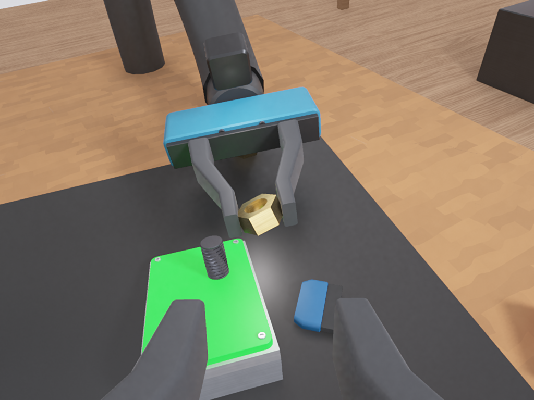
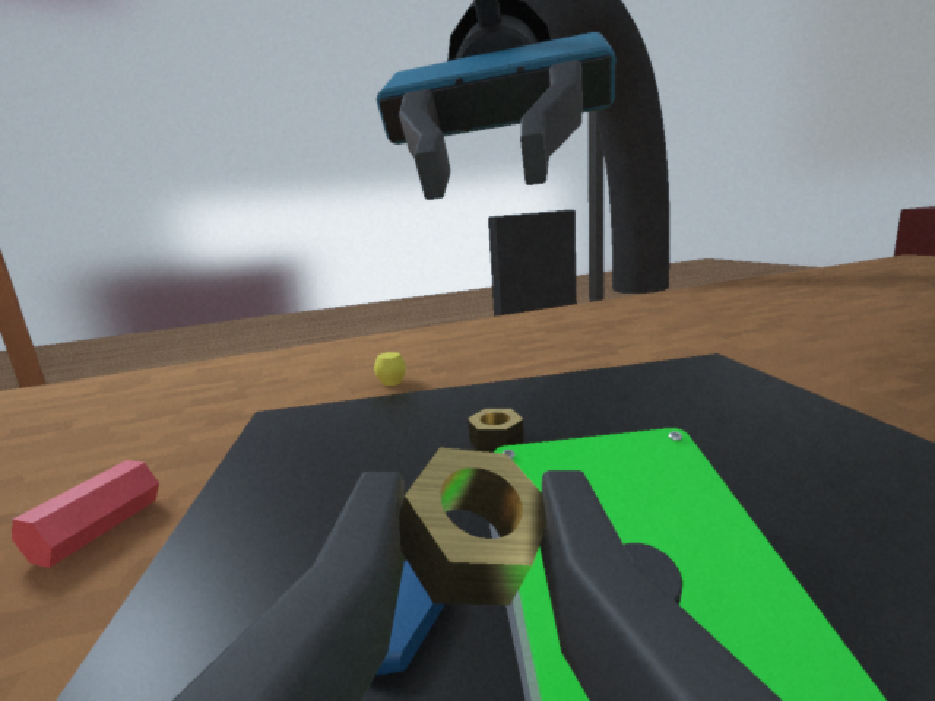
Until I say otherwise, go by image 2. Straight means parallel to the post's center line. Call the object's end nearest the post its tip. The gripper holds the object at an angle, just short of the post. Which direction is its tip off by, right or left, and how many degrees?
Left, 17 degrees
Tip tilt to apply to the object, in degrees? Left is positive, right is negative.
-17°
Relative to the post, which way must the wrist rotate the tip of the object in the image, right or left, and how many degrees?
Right, 17 degrees
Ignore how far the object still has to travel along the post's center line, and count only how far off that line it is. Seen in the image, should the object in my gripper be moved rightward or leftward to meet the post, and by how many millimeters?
Rightward, 36.8 mm
